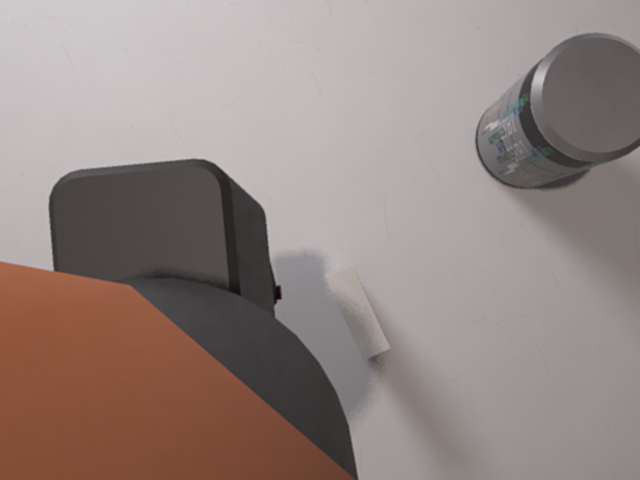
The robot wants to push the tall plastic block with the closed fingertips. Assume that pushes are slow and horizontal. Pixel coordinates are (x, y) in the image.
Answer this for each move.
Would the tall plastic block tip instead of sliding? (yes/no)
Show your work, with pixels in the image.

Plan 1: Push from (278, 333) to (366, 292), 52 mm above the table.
Center of mass: (353, 307)
The push is 52 mm up, and the edge of the base is 9 mm past the center of mass.
Tipping takes table friction over about 0.2, and most tables have more.
Answer: yes
